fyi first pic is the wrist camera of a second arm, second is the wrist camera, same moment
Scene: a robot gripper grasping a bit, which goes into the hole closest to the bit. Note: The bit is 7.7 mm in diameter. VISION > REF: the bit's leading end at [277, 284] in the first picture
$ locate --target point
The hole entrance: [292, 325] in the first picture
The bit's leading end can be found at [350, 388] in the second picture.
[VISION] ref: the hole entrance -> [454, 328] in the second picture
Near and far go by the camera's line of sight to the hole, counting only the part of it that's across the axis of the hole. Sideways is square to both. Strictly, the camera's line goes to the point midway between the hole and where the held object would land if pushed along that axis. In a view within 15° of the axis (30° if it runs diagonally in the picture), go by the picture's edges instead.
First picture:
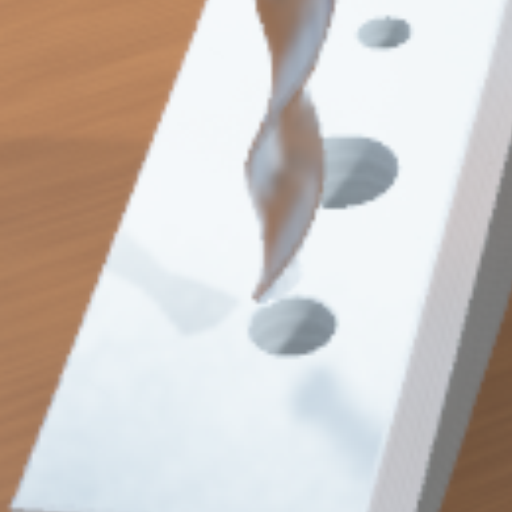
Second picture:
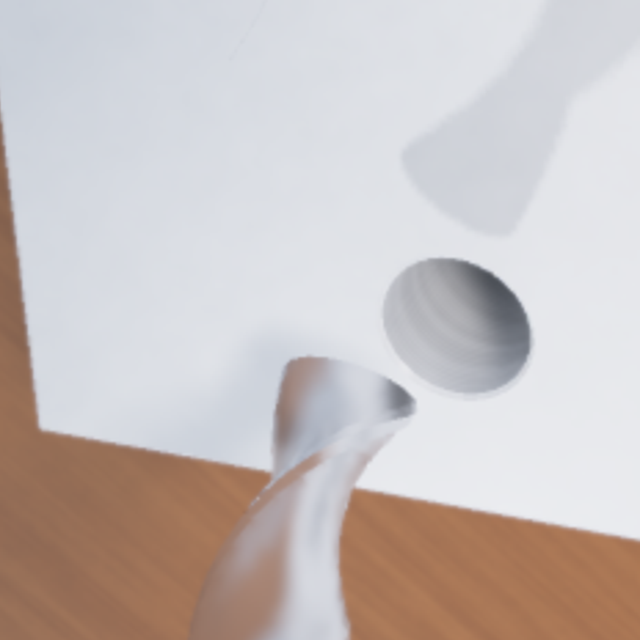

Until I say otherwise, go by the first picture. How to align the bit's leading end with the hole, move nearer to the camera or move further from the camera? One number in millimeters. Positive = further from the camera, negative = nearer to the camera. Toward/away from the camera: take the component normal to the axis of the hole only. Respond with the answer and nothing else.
+2.9
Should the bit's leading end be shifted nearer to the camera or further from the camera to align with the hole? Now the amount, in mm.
2.9 mm further
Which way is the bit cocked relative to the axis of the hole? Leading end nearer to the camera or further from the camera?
Nearer
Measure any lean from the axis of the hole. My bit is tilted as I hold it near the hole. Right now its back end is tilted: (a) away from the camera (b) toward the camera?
a
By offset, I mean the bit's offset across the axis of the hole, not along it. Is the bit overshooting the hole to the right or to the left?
left
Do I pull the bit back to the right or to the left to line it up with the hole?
right
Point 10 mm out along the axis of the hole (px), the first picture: [284, 249]
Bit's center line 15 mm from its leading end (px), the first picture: [285, 150]
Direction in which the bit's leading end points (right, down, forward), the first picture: [0.04, 0.77, 0.63]
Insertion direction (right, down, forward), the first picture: [0.18, 0.67, 0.72]
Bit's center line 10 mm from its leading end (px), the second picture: [312, 502]
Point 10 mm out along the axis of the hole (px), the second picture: [392, 417]
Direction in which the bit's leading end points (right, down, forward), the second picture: [0.29, -0.53, 0.80]
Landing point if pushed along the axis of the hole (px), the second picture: [401, 318]
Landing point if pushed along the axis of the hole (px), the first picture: [283, 345]
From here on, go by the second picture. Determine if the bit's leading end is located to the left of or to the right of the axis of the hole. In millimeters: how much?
2.7 mm left
